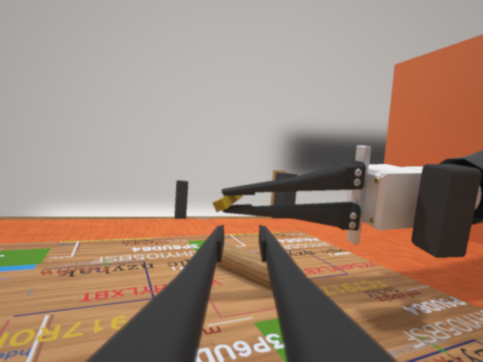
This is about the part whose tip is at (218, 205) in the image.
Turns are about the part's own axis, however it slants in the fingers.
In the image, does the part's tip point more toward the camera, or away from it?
Toward
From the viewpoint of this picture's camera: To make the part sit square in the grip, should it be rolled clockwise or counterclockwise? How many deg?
Clockwise, 26 degrees
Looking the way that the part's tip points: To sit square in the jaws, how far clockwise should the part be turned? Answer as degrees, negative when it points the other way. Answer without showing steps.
-26
